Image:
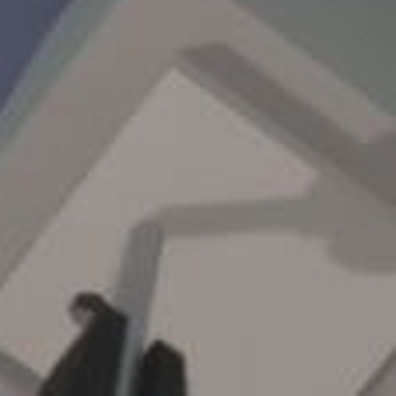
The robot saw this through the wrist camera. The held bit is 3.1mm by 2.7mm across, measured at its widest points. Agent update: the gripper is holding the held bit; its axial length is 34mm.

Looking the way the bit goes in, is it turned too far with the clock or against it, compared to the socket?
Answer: With it

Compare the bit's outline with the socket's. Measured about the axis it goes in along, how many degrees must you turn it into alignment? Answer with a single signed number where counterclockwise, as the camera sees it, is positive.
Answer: +10 degrees

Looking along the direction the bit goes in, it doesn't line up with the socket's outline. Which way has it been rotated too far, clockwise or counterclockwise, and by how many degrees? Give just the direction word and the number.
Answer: clockwise 10

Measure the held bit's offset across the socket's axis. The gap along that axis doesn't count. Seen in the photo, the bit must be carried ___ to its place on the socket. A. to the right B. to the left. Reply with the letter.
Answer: B

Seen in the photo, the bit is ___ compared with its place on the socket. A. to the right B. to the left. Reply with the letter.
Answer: A

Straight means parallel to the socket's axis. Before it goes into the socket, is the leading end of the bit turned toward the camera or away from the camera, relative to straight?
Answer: toward

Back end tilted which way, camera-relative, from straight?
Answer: Away from the camera.

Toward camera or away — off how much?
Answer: 9.2 mm toward the camera.
